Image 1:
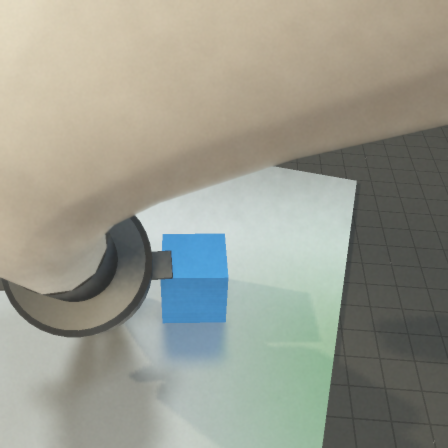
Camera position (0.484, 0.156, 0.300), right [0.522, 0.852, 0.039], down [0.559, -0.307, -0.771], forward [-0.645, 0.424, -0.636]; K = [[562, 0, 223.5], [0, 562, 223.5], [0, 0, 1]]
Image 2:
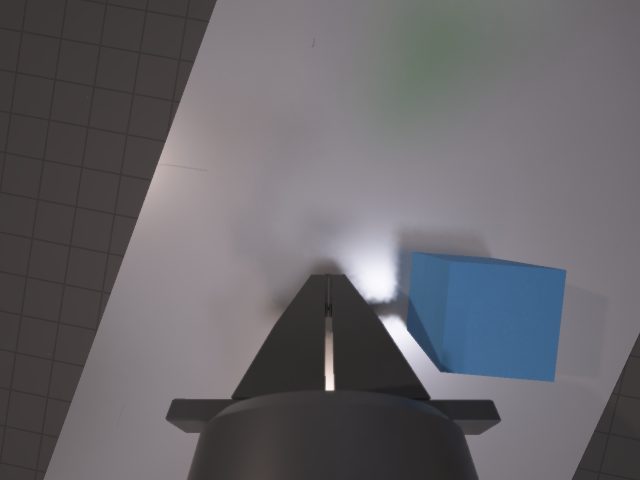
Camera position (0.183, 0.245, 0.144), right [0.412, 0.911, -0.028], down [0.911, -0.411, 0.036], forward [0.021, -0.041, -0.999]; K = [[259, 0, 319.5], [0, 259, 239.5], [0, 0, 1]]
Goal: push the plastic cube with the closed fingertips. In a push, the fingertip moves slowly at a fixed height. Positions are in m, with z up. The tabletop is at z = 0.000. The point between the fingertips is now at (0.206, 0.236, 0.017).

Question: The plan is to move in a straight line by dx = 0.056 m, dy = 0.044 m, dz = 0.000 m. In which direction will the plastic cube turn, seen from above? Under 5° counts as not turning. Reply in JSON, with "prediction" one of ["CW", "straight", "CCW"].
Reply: {"prediction": "CCW"}

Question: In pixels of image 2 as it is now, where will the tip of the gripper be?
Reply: (456, 347)

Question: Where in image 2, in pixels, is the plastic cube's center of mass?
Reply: (471, 305)

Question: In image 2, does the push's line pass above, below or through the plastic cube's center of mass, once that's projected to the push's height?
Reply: Below it

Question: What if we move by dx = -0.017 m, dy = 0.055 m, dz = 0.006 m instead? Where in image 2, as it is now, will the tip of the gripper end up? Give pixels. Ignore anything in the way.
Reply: (421, 201)
